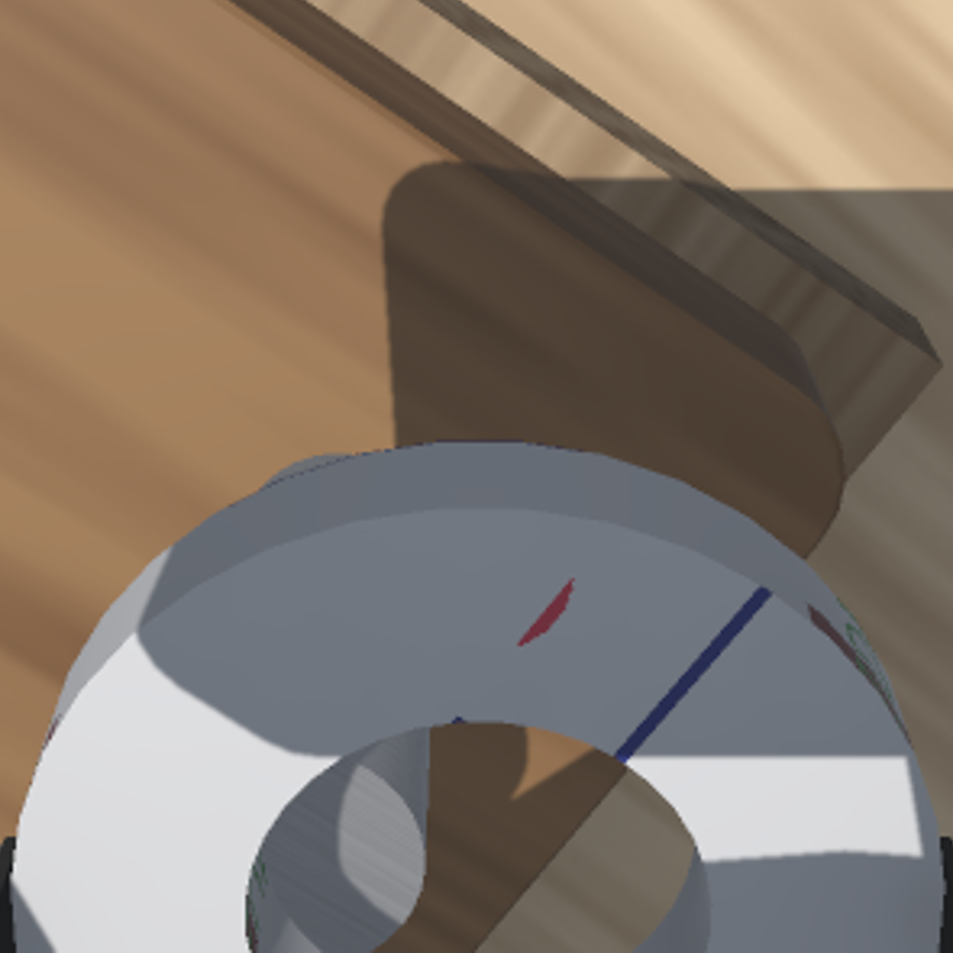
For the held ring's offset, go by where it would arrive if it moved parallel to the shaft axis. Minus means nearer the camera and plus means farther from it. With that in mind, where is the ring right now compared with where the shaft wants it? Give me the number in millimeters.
-11.1 mm
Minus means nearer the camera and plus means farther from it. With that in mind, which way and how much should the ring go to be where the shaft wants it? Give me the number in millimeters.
+11.1 mm
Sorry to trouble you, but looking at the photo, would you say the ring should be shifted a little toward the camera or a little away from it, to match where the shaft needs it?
away
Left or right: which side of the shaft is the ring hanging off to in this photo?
right
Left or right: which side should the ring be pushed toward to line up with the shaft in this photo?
left
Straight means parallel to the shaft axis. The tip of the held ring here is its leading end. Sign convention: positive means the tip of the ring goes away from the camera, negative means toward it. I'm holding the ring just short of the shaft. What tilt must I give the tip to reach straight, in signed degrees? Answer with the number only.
3
